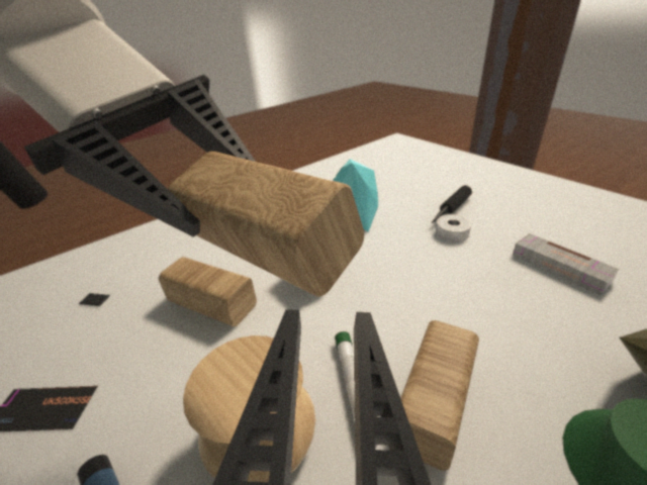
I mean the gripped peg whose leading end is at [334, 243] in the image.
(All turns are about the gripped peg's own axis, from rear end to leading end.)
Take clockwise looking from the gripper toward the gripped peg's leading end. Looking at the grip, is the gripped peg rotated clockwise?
yes

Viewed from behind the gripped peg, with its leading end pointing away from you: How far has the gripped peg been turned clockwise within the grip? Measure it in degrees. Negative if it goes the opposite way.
11.5
